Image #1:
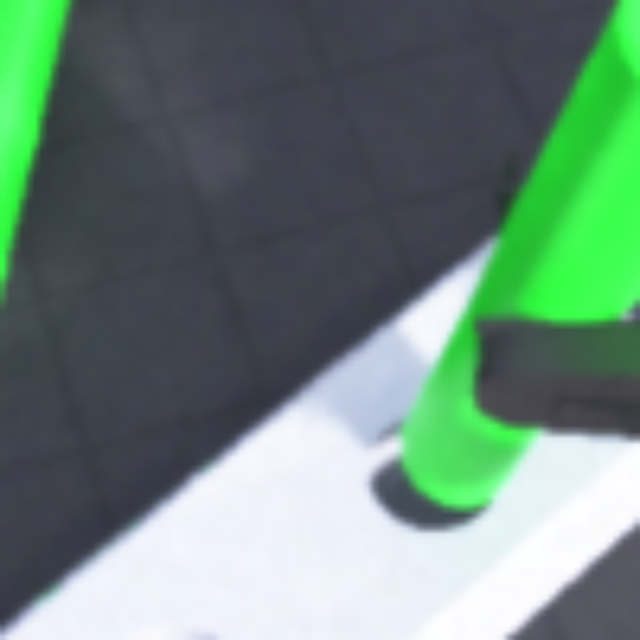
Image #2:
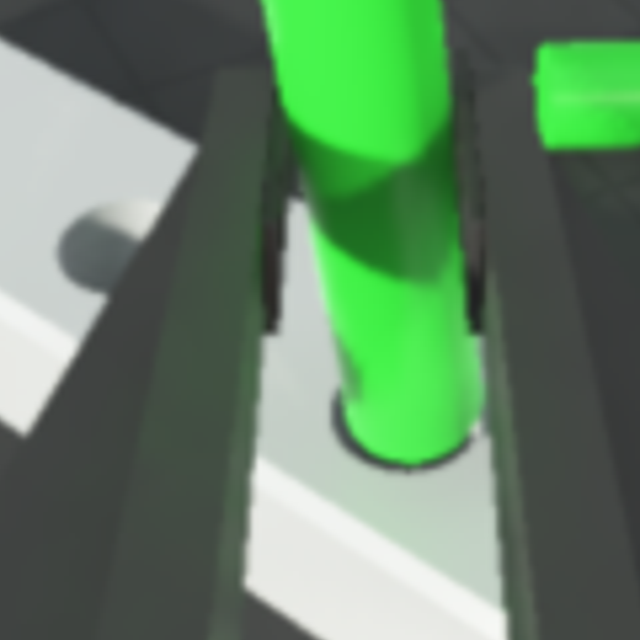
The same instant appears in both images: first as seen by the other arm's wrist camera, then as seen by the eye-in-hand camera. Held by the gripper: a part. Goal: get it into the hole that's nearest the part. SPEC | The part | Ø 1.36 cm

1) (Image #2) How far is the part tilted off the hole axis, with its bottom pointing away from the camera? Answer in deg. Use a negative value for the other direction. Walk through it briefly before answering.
If it were straight, the part would be seen about 43° from end-on
It's seen about 32° from end-on
Its top leans 43 - 32 = 11° nearer to the camera, so its bottom points further from the camera
Final answer: 11
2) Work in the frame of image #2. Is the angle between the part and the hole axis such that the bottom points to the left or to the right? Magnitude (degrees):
right, 5°
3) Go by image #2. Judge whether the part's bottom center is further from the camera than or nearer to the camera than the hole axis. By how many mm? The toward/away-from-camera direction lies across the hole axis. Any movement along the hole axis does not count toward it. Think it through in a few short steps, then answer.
Image #2: bottom at x=414, y=401, hole at x=406, y=412
Image #1: bottom at x=457, y=450, hole at x=433, y=471
Let g be the gap along the axis, d the offset away from image #2's camera, and s the offset to the right in image #2
s ≈ 0.9 mm
In image #2 it looks 1.0 mm out along the axis: 0.68 g + 0.74 d = 1.0
In image #1 it looks 2.5 mm across the axis (right is positive): -1.0 d + 0.1 s = 2.5
Solving: g = 4.1 mm, d = -2.4 mm
Final answer: nearer, 2.4 mm
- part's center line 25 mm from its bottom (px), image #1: x=511, y=359
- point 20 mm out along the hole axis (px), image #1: x=439, y=381
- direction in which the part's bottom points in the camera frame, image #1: [-0.19, 0.34, 0.92]
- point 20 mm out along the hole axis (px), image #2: x=406, y=266
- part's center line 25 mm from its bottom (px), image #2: x=391, y=252
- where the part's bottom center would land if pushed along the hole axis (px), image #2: x=414, y=431
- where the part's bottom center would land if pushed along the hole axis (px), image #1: x=455, y=468
